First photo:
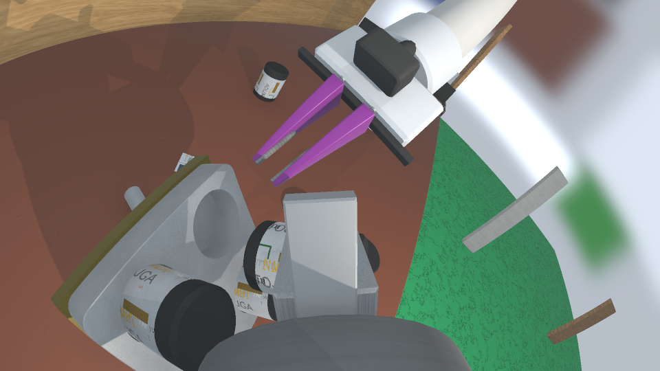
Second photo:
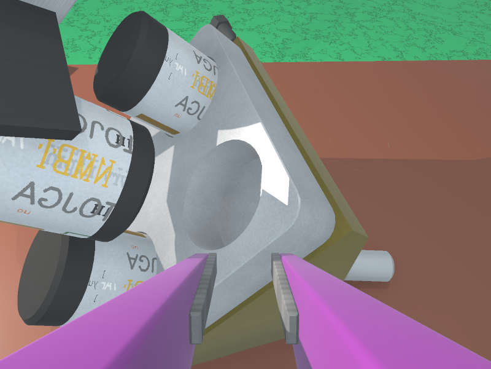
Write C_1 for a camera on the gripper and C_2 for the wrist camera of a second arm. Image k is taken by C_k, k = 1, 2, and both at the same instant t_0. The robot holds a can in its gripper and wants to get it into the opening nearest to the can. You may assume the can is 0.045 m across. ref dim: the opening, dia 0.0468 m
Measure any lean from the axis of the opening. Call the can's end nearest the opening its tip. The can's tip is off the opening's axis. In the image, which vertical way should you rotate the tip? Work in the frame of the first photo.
Down

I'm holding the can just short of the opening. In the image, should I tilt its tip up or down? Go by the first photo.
Down

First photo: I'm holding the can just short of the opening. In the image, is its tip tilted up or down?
Up

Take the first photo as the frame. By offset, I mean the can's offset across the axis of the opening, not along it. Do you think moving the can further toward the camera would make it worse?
No

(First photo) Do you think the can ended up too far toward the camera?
No

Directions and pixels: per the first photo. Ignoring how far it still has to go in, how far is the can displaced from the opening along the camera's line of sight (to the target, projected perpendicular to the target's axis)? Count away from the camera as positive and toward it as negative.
+8.8 mm

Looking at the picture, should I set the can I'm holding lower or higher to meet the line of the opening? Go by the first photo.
higher

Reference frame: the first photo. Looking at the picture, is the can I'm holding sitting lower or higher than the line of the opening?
lower

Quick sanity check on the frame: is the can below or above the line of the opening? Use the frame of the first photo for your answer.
Below
